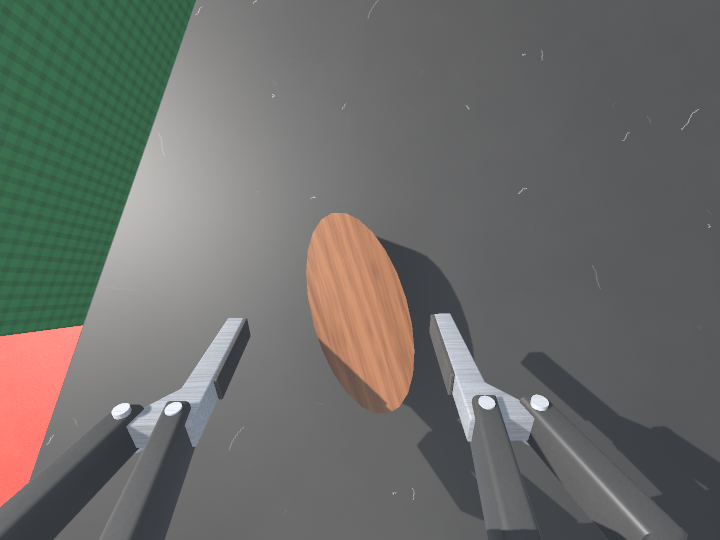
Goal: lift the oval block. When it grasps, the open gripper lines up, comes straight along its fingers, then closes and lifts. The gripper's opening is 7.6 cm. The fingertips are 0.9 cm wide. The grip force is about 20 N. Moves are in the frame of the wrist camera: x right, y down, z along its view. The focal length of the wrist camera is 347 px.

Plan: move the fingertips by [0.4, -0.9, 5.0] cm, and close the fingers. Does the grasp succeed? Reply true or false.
true

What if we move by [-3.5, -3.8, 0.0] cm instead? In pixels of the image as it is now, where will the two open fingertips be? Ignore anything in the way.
[165, 236] and [346, 232]

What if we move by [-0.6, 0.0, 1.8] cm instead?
[248, 320] and [409, 317]

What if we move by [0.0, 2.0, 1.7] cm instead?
[260, 364] and [422, 361]

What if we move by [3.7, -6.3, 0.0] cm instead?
[337, 177] and [518, 173]
